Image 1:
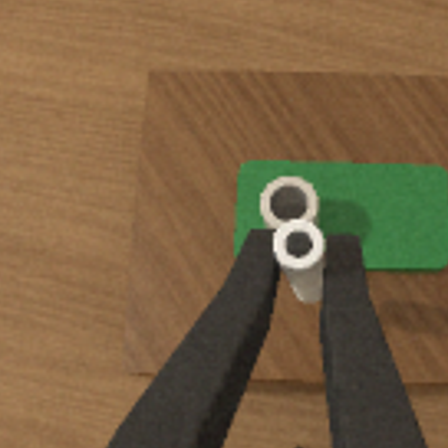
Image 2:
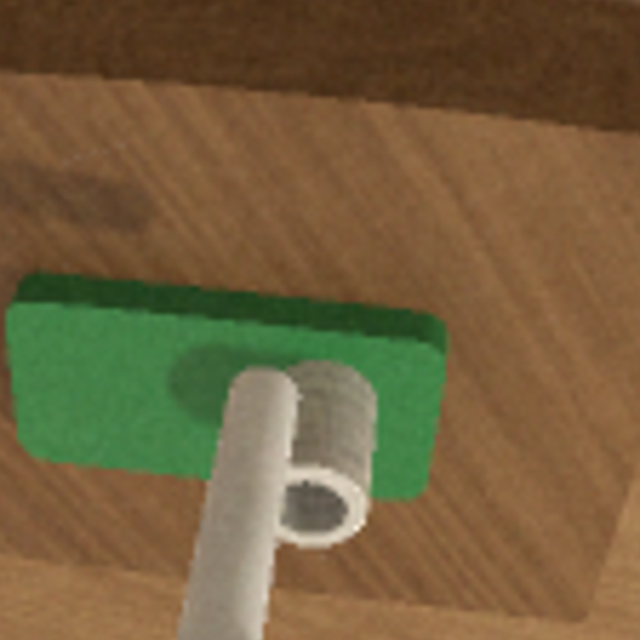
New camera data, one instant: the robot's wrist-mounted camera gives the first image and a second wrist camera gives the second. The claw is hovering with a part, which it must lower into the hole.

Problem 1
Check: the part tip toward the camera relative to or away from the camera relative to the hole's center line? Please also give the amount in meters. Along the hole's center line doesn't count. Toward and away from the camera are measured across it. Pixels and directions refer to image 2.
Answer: 0.0275 m toward
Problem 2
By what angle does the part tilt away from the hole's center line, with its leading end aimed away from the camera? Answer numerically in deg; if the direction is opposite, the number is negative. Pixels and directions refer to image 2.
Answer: +4
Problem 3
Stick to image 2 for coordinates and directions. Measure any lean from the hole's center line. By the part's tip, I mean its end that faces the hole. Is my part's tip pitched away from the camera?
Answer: Yes.
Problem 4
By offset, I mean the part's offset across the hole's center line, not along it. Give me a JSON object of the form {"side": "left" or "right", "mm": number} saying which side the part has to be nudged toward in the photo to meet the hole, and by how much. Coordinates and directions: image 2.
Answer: {"side": "right", "mm": 9.4}
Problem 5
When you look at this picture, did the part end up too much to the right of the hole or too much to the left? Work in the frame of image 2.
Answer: left
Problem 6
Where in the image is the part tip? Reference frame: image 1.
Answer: (310, 287)
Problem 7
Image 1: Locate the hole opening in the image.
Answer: (288, 203)
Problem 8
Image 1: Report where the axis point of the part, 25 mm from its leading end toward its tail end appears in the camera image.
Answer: (307, 278)
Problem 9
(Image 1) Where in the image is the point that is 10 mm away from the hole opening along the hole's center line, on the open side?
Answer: (287, 194)
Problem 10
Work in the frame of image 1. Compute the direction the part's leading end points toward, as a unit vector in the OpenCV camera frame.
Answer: [-0.01, 0.20, 0.98]
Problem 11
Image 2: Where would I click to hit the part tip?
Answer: (264, 395)
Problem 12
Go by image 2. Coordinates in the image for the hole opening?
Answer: (309, 508)
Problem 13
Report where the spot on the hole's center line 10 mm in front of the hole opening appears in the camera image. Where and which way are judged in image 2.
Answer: (302, 555)
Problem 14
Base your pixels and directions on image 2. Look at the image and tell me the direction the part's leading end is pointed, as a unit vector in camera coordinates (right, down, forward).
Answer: [0.12, -0.66, 0.74]
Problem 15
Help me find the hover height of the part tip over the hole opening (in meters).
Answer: 0.0050
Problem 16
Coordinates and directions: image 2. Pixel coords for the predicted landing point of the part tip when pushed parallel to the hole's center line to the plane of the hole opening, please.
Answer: (268, 372)
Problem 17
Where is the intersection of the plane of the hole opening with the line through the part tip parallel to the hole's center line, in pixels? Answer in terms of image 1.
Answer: (310, 289)
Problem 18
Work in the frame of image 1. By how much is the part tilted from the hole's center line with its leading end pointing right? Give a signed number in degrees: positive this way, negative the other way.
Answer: 0
